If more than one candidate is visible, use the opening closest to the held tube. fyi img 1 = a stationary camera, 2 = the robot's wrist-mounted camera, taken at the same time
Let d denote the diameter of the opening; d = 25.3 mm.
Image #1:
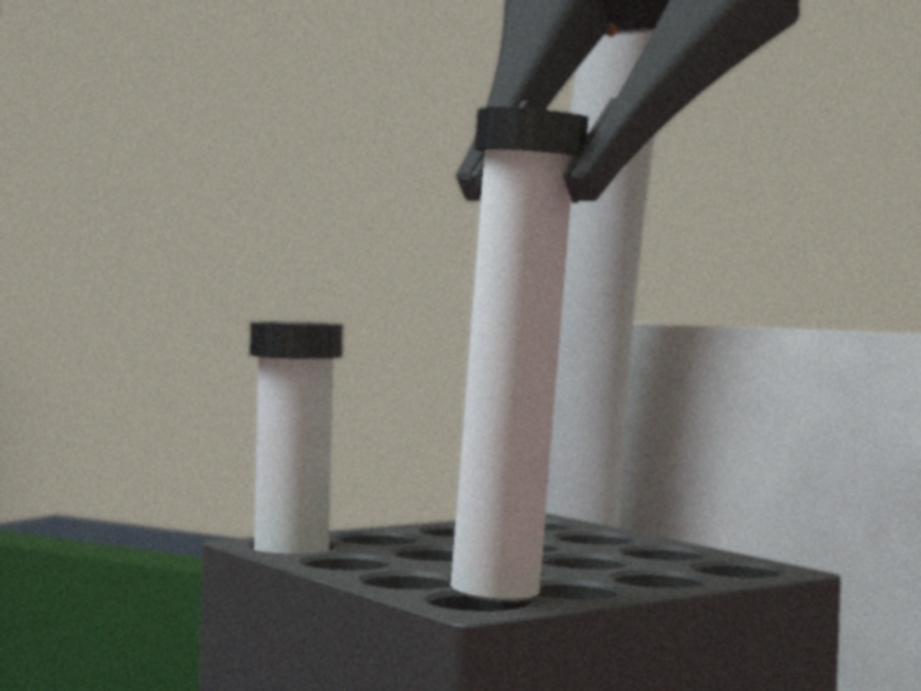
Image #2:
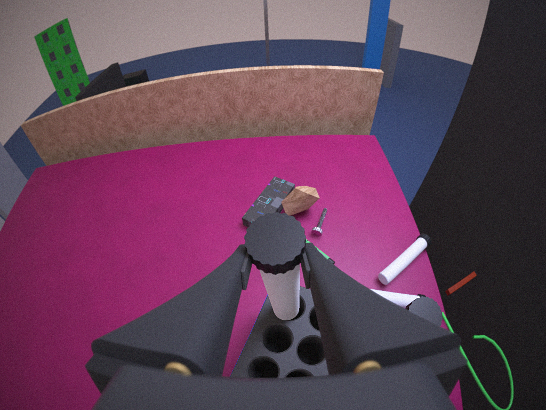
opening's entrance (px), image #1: (477, 600)
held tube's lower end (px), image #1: (494, 591)
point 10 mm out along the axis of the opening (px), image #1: (478, 561)
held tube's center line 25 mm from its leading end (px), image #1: (502, 495)
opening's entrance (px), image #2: (290, 306)
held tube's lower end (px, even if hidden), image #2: (286, 308)
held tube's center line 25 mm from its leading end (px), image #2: (285, 300)
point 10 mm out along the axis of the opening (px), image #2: (290, 303)
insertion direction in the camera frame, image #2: [0.03, 0.62, 0.78]
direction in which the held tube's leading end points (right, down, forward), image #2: [0.09, 0.62, 0.78]
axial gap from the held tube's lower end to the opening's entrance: 2 mm
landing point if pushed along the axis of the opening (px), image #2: (286, 308)
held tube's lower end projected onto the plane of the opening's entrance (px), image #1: (494, 600)
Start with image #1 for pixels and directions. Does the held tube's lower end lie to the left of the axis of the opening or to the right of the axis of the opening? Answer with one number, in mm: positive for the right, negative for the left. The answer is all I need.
4
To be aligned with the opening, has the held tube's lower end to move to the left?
yes
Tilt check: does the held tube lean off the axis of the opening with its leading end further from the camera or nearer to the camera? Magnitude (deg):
1° further
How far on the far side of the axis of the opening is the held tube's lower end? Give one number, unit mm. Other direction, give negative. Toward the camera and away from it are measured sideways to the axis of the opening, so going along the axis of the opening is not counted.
0
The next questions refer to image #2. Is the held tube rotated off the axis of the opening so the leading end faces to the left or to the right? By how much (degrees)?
3° right
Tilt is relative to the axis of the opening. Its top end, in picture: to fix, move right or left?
right
